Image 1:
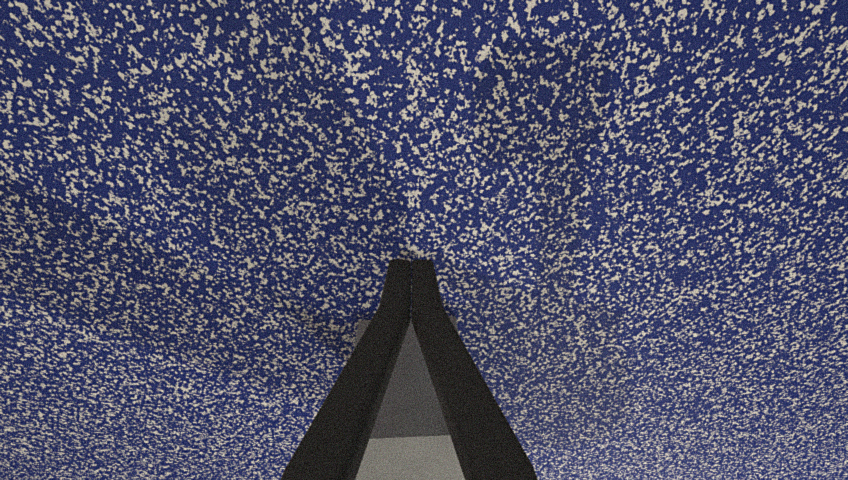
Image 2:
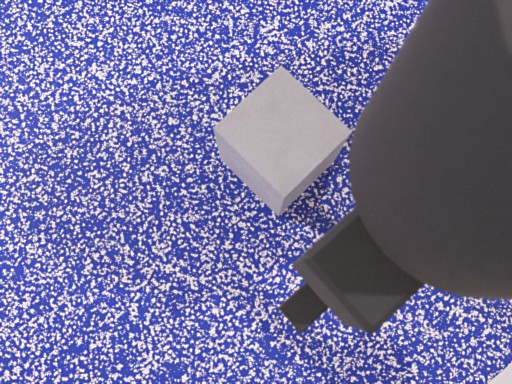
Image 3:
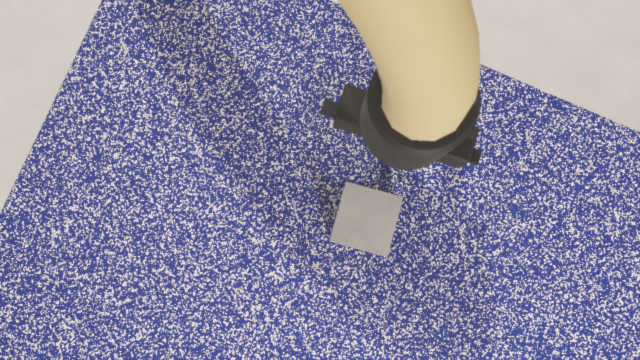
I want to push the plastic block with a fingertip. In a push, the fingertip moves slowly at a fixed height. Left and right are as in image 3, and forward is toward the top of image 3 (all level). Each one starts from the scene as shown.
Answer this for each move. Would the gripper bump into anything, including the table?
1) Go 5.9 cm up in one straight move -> No
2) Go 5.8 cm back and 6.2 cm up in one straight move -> Yes
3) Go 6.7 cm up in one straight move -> No
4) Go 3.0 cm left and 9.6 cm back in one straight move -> Yes
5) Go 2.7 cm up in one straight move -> No
